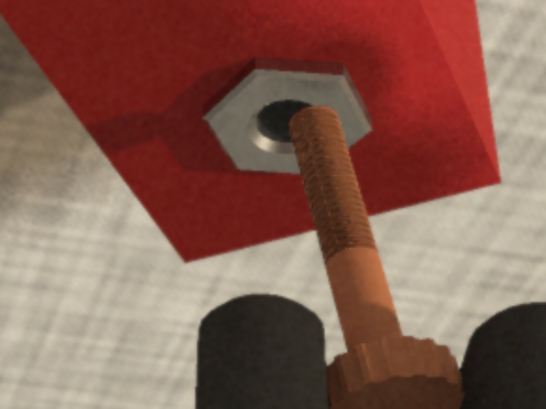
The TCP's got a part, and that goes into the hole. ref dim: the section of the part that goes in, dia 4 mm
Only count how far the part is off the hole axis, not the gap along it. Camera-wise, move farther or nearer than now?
Farther

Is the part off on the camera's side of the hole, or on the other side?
the camera's side

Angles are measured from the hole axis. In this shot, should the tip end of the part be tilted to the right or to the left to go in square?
It should be tilted to the right.

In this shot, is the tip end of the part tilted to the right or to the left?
It's tilted to the left.

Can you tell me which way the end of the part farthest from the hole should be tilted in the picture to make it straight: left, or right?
Left

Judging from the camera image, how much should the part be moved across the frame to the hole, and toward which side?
2.0 mm toward the left

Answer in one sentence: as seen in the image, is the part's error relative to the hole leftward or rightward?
Its error is rightward.
